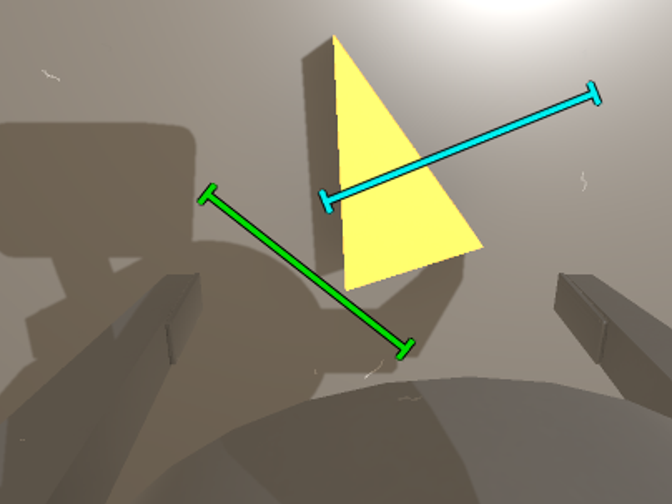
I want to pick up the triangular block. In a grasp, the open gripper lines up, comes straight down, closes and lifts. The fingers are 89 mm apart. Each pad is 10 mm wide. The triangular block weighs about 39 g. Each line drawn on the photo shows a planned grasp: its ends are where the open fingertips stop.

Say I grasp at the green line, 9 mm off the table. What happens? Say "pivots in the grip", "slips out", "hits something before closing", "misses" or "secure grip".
misses
